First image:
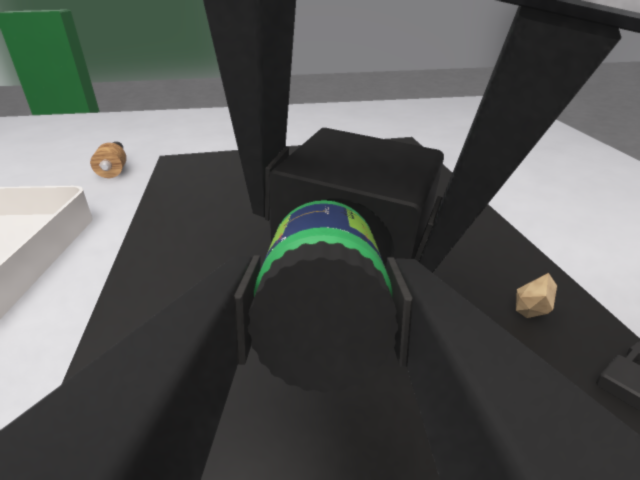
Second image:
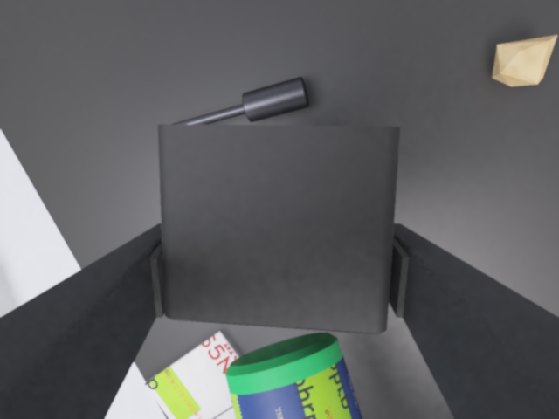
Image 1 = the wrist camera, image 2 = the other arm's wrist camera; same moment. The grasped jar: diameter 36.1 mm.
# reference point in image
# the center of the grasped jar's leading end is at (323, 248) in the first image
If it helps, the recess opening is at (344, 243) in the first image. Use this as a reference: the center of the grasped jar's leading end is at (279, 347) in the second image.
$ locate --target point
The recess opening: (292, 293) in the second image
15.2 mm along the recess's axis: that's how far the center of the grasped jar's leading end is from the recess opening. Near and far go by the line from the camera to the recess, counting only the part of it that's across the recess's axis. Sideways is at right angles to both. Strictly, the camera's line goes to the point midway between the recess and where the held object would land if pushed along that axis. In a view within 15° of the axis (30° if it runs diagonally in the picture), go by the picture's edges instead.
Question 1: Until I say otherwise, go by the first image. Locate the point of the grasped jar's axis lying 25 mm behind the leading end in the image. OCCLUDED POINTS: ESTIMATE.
(323, 274)
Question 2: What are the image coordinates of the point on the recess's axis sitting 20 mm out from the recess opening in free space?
(325, 273)
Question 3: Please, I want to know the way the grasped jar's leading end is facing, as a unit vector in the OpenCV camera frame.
[0.01, -0.29, 0.96]
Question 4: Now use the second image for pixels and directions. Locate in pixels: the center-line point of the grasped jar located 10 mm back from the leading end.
(289, 381)
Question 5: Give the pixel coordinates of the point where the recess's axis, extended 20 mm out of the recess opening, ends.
(290, 351)
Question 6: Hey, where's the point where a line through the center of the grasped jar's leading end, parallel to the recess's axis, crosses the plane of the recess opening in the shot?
(280, 301)
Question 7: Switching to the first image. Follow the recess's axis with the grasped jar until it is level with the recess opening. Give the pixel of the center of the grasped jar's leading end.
(338, 227)
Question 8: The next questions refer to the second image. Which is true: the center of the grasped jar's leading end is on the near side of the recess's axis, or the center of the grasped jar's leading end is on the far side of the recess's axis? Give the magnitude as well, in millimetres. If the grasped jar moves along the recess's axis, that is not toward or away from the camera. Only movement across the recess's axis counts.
6.5 mm to the near side
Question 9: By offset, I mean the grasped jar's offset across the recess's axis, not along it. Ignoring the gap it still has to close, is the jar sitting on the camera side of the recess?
Yes
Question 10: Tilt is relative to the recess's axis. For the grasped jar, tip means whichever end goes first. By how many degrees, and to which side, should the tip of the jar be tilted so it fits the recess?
18° to the right
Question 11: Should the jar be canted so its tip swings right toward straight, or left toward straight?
Right
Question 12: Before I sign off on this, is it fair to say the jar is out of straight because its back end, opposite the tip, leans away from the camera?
No
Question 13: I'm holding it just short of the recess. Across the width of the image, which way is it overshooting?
To the left.
